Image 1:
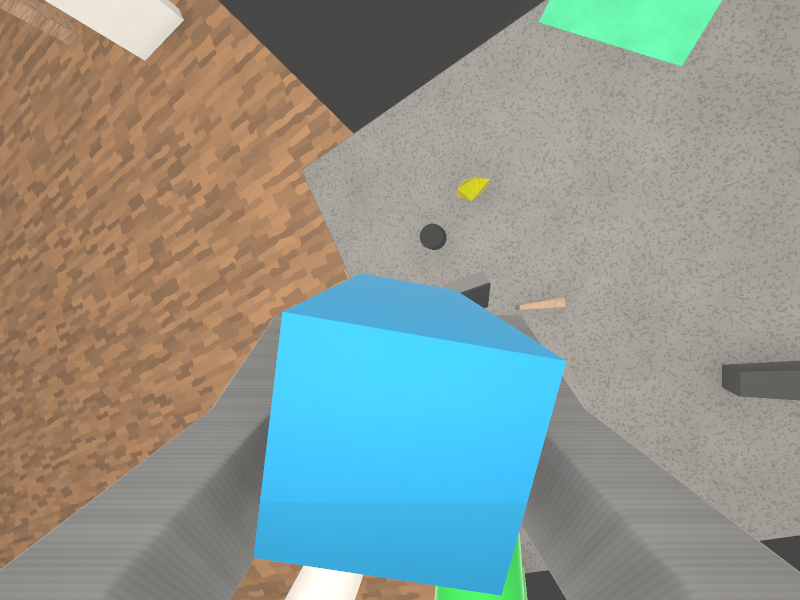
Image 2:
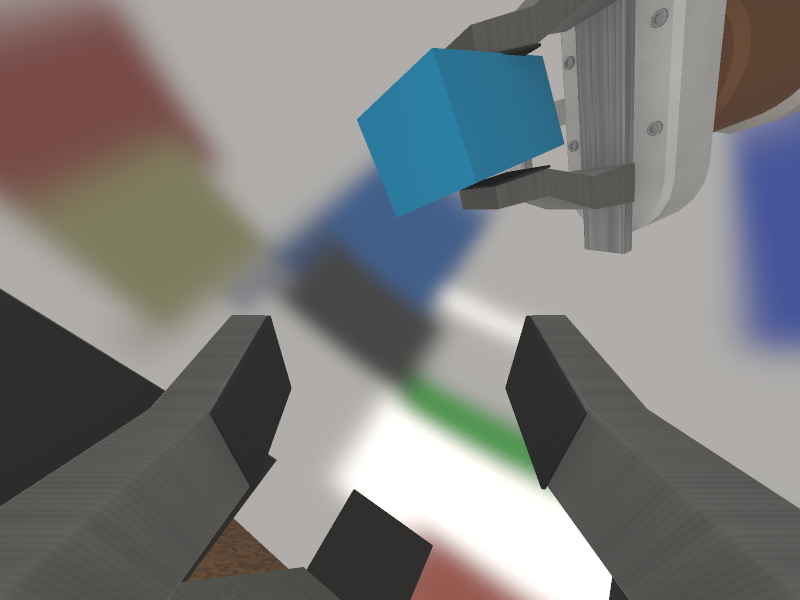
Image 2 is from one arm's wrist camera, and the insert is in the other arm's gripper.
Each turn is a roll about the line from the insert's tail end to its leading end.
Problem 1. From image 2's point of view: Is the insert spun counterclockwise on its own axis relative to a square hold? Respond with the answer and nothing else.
Yes
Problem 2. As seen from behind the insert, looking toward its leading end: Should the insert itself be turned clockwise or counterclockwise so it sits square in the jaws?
Counterclockwise
